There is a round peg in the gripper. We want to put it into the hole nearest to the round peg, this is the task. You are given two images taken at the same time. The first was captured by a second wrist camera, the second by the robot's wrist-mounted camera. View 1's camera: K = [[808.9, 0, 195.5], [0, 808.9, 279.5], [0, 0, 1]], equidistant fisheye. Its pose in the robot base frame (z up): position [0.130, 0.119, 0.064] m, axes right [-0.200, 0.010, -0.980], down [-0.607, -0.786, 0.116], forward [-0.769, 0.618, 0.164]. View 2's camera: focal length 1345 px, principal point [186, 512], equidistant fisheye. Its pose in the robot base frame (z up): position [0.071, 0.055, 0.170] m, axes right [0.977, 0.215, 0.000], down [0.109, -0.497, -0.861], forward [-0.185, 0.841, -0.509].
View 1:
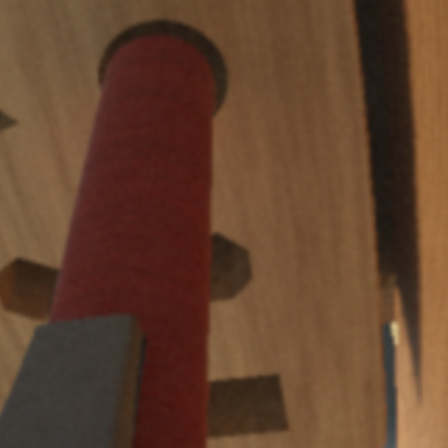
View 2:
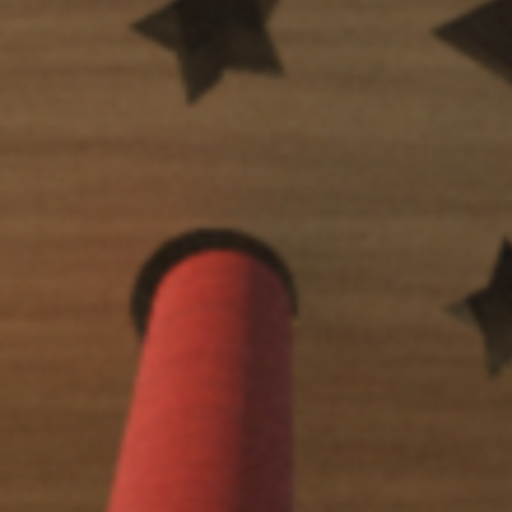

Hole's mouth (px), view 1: [162, 80]
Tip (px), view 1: [159, 83]
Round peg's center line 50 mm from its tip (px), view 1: [138, 251]
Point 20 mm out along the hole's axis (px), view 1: [153, 128]
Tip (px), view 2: [222, 316]
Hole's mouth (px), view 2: [214, 306]
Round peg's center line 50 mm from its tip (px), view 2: [206, 477]
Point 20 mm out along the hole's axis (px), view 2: [217, 358]
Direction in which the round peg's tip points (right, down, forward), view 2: [0.06, -0.52, 0.85]
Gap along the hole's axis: 4 mm
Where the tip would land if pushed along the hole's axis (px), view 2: [222, 306]
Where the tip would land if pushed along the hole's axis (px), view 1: [161, 74]

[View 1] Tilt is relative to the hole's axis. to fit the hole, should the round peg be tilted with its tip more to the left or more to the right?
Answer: right

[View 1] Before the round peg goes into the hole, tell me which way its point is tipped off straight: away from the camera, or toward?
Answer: Toward

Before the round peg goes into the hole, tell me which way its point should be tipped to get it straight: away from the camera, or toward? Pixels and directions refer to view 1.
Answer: Away

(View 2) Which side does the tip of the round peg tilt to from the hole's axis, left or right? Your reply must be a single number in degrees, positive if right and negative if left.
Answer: 4

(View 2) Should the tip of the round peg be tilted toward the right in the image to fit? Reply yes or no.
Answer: no
